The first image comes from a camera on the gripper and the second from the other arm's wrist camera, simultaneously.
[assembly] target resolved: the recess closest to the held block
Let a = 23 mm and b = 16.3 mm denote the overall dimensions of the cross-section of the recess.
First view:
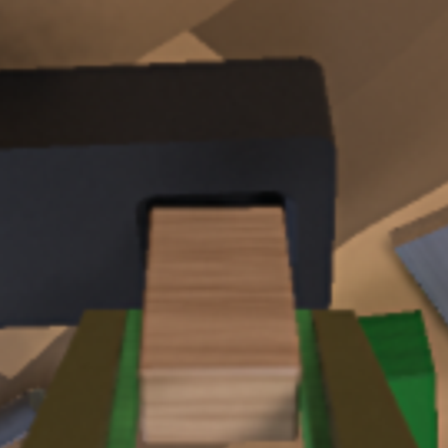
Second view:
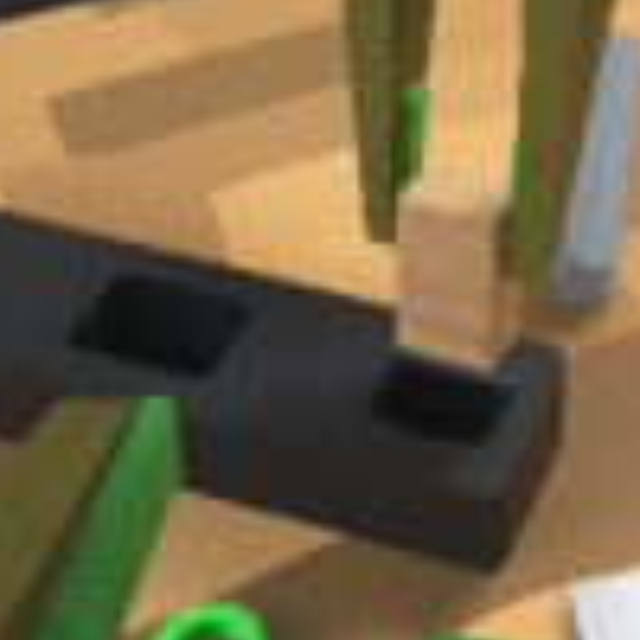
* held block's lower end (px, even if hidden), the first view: [217, 240]
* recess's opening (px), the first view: [217, 237]
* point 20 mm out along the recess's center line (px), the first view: [218, 327]
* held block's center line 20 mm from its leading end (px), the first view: [218, 327]
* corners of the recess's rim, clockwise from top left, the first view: [144, 203], [286, 197], [286, 268], [153, 273]
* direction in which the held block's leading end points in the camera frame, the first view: [-0.01, -0.54, 0.84]
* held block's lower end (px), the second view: [456, 341]
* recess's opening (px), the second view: [442, 397]
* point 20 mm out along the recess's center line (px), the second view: [438, 324]
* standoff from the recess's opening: 8.5 mm
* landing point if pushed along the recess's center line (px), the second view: [457, 372]
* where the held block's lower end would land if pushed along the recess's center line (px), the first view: [217, 204]
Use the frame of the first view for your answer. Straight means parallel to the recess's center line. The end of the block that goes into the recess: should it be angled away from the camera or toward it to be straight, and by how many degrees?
Toward the camera, 7°
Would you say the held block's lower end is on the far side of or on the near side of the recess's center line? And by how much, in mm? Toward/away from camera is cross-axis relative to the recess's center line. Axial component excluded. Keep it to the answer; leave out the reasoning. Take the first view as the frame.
near side, 7.2 mm
